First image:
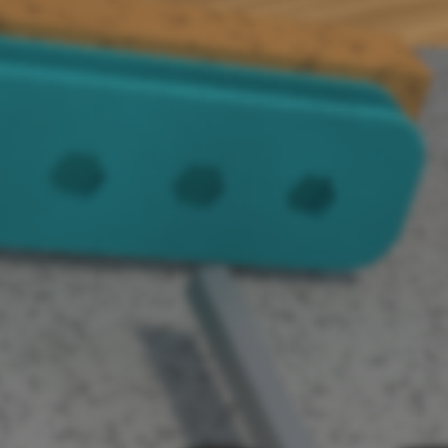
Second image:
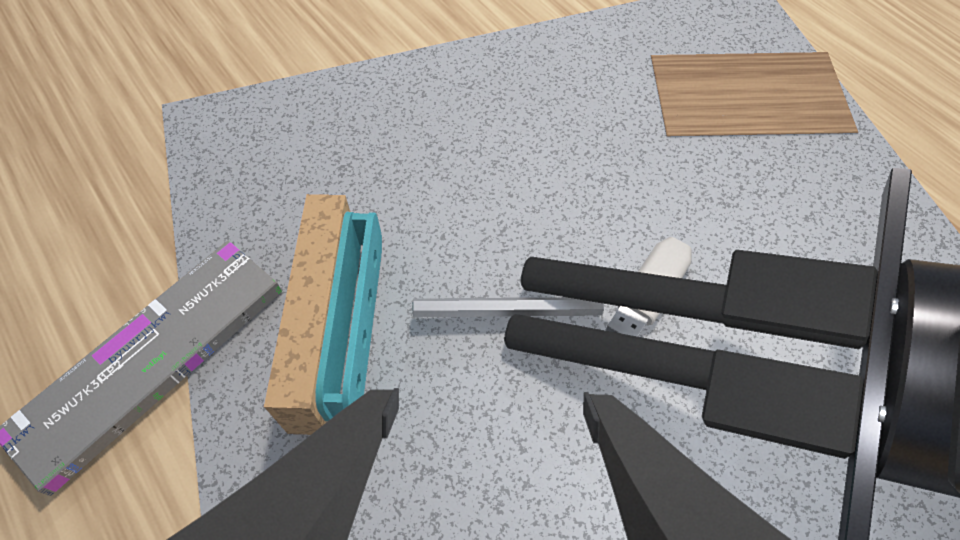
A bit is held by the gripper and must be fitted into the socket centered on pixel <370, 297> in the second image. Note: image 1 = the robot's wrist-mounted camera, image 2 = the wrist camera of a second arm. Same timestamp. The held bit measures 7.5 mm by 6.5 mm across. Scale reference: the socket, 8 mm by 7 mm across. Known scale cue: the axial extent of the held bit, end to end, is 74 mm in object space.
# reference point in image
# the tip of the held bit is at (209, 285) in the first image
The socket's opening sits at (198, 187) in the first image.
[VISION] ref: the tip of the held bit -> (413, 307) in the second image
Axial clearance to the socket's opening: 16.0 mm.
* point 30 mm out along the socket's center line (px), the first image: (252, 305)
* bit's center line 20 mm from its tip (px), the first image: (254, 377)
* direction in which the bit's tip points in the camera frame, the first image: [-0.29, -0.65, 0.71]
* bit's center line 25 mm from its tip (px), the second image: (477, 307)
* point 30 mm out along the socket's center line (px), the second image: (448, 300)
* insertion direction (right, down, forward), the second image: [-1.00, -0.03, 0.02]
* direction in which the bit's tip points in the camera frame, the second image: [-1.00, 0.01, -0.02]
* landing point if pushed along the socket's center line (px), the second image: (372, 306)
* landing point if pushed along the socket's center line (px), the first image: (184, 224)
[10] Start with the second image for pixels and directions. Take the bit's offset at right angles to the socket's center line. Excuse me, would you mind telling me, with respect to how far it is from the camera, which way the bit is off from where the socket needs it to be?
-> Too far from the camera
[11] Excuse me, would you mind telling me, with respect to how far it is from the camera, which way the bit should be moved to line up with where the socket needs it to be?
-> Nearer the camera
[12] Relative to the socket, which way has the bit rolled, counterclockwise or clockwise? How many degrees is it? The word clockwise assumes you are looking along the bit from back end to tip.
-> 13° counterclockwise
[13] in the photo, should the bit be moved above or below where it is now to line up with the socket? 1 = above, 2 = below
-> 1
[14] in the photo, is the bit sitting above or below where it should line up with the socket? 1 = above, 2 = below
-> 2
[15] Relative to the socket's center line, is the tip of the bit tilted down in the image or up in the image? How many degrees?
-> 2° down
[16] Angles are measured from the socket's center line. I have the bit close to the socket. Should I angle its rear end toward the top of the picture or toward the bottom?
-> Bottom
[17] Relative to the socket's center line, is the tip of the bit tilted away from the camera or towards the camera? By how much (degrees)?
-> 3° towards
